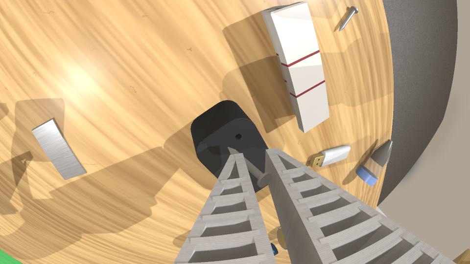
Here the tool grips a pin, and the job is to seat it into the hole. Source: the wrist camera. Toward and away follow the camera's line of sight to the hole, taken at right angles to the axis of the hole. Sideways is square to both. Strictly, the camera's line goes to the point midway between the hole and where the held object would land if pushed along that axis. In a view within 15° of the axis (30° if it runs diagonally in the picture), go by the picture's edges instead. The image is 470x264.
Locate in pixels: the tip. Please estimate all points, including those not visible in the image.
(228, 147)

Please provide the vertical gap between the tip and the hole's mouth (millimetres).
8.3

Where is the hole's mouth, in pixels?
(238, 136)

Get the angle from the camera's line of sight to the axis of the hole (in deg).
37.9

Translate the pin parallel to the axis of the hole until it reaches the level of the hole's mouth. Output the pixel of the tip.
(223, 137)

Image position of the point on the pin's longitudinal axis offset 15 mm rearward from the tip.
(247, 165)

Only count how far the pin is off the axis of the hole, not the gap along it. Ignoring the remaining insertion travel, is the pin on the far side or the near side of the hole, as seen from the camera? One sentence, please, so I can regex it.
It is on the near side.

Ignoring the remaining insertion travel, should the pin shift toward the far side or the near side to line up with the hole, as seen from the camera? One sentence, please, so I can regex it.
It should shift toward the far side.

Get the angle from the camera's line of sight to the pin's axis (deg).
46.8

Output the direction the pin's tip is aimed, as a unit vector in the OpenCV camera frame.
[-0.57, -0.43, 0.70]

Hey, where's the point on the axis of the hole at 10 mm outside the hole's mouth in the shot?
(245, 147)

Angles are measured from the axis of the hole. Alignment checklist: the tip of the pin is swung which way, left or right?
left

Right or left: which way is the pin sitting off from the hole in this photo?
left

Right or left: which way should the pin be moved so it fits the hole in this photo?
right

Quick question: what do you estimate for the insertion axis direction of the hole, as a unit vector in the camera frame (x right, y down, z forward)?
[-0.31, -0.50, 0.81]
